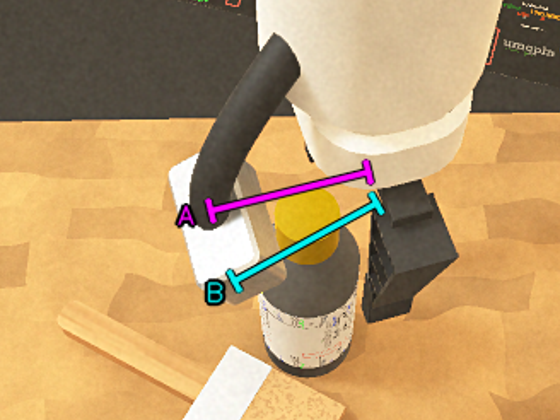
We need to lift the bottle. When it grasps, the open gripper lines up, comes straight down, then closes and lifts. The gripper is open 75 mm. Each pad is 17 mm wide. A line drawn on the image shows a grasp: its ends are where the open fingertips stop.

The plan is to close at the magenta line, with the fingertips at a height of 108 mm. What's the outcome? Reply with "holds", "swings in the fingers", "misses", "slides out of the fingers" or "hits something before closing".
misses
